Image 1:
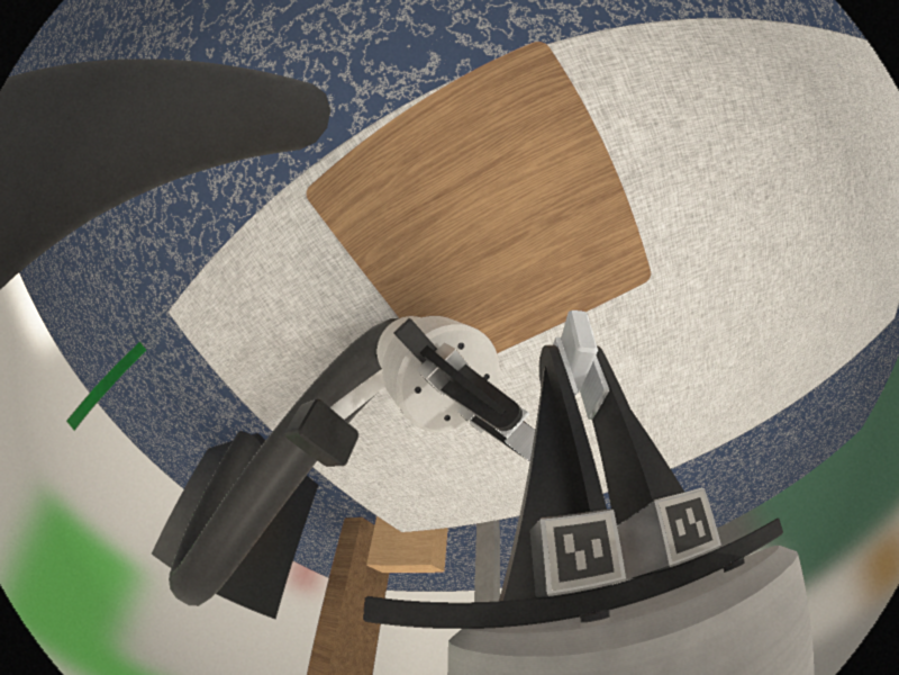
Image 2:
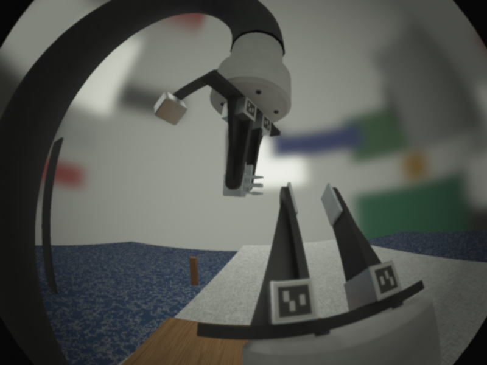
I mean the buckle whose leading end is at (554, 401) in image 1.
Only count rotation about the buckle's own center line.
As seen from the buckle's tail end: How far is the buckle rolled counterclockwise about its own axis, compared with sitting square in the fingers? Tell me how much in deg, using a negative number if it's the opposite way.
-7
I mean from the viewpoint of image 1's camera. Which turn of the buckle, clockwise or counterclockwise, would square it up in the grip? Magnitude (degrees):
counterclockwise, 7 deg
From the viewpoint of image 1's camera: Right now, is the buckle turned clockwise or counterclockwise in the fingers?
clockwise
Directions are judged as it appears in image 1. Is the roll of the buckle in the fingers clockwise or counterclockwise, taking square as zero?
clockwise
